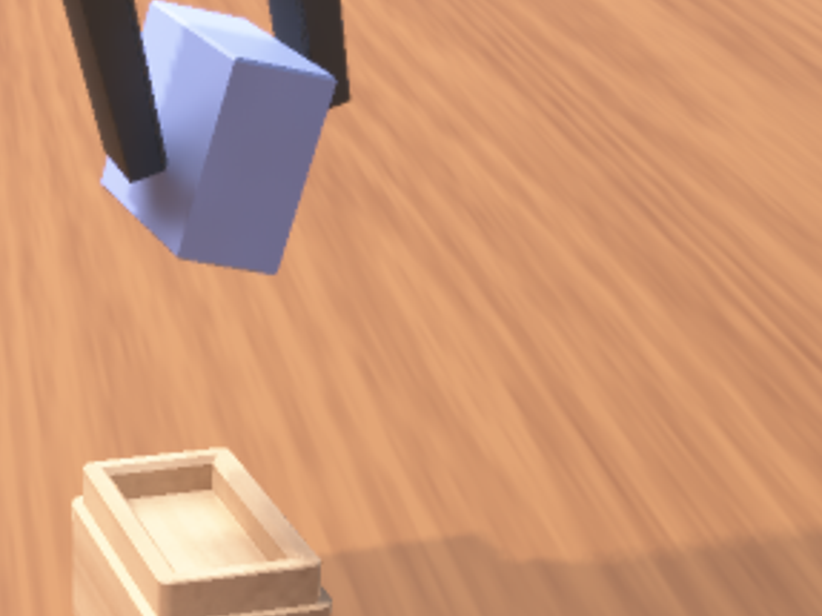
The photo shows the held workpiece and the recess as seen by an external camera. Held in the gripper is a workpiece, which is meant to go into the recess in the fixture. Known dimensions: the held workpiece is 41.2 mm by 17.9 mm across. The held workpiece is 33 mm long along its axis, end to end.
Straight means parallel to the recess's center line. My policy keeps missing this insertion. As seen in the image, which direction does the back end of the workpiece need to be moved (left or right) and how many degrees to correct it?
Left, 15 degrees
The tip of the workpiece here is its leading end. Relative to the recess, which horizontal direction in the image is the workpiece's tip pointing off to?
Left
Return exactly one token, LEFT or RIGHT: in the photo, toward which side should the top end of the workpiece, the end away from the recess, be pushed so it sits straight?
LEFT
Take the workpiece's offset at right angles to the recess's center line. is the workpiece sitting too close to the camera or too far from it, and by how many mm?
too far from the camera, 10.5 mm
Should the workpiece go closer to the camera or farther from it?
Closer
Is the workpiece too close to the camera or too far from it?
Too far
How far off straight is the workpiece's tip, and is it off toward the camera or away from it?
5°, toward the camera
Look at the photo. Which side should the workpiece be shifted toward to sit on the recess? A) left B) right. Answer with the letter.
B
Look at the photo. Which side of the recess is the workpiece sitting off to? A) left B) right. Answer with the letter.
A
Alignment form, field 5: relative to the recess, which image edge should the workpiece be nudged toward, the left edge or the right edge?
Right edge
